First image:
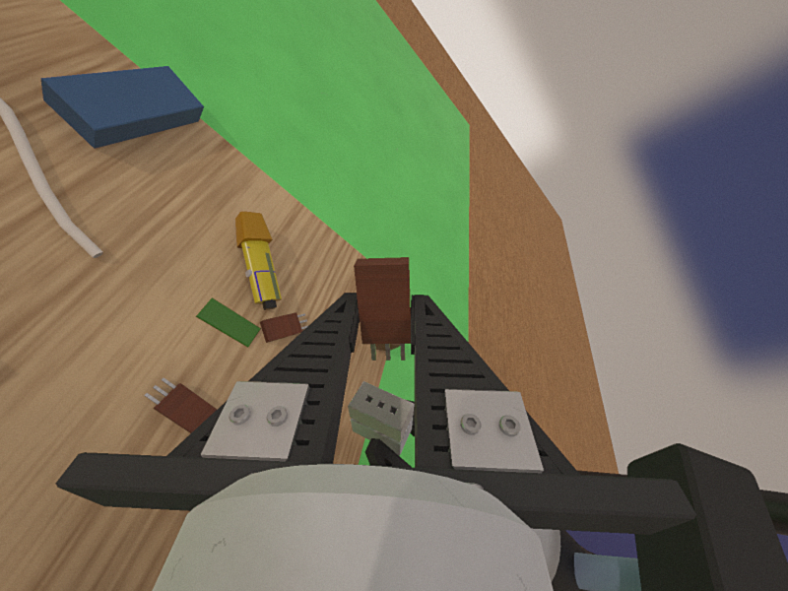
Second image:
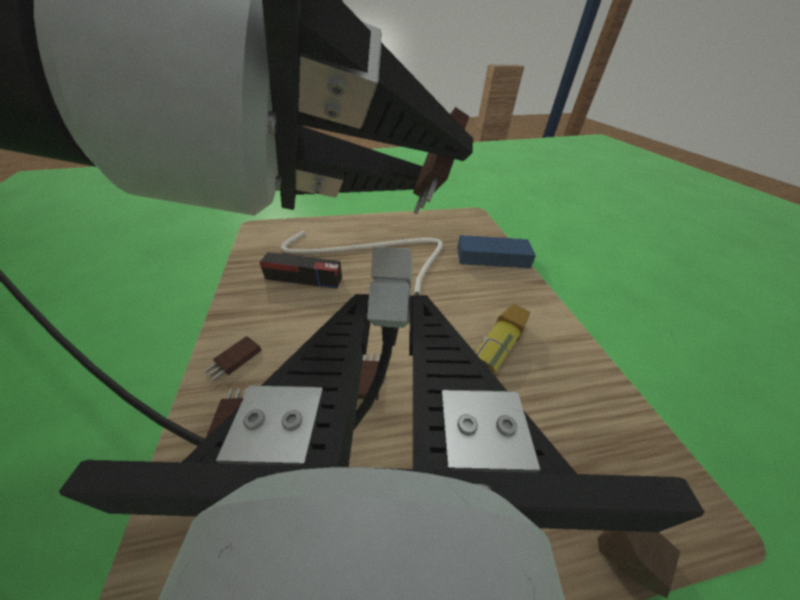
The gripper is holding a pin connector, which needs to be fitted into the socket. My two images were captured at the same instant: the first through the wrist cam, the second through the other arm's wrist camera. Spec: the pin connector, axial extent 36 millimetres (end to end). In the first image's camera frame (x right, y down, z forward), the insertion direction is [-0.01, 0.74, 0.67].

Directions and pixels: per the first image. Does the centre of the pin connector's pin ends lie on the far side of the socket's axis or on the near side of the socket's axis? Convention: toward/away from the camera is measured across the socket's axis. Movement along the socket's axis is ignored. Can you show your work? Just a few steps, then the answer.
The first image: tip at (388, 359), socket at (381, 404)
The second image: tip at (421, 206), socket at (395, 255)
Let g be the gap along the axis, d the offset away from the first image's camera, and s the offset to the right in the first image
s ≈ 3.2 mm
In the first image it looks 14.6 mm out along the axis: 0.47 g + 0.88 d - 0.03 s = 14.6
In the second image it looks 17.3 mm out along the axis: 0.97 g - 0.09 d + 0.22 s = 17.3
Solving: g = 17.8 mm, d = 7.2 mm
Final answer: far side
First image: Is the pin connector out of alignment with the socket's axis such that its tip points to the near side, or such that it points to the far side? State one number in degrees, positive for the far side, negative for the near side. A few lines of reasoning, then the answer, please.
If it were straight, the pin connector would be seen about 36° from end-on
It's seen about 54° from end-on
Its tail end leans 54 - 36 = 18° to the far side, so its tip points to the near side
Final answer: -18
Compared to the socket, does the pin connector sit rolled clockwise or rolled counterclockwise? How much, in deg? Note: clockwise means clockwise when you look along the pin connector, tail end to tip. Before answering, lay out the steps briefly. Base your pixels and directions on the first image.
Across its tip, its midline runs from (372, 359) to (405, 359)
Matched to the socket, that would run from (374, 355) to (403, 363)
So it's rolled about 24° counterclockwise
Final answer: 24° counterclockwise
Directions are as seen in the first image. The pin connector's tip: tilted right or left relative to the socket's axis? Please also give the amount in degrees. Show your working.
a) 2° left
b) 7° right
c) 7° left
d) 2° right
Tip at (388, 359)
30 mm back along its center line: (383, 279)
If it were straight, that would be at (387, 295)
The difference has a component of 3.8 px left
At about 3.38 px/mm, that's 3.8 / 3.38 = 1.1 mm
Its tail end leans asin(1.1 / 30) = 2° that way, so its tip points right
Final answer: d
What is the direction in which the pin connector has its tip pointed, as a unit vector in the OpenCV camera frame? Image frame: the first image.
[0.05, 0.91, 0.41]
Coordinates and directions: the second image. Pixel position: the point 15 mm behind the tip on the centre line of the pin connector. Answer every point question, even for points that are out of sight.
(434, 171)
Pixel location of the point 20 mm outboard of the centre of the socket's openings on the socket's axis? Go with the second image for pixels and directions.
(398, 199)
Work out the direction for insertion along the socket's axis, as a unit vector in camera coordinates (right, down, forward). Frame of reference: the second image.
[-0.07, 0.99, -0.09]
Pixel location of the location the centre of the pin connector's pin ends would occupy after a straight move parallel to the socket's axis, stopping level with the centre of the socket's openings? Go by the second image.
(418, 257)
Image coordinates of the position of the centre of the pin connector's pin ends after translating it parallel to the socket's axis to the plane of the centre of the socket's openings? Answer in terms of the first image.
(388, 386)
